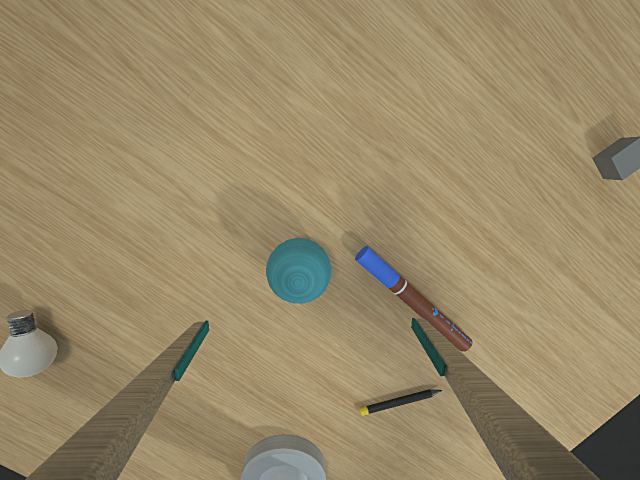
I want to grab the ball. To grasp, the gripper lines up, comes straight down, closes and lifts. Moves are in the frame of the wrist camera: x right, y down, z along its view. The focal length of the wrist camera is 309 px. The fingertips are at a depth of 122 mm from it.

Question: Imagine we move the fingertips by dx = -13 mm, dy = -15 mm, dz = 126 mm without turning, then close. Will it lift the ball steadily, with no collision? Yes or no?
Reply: Yes

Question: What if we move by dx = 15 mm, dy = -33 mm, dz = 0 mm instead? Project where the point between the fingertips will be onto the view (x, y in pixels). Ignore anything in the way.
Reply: [349, 241]

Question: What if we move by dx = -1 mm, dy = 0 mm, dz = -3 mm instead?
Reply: [307, 325]

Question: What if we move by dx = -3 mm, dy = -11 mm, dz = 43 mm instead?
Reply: [307, 282]
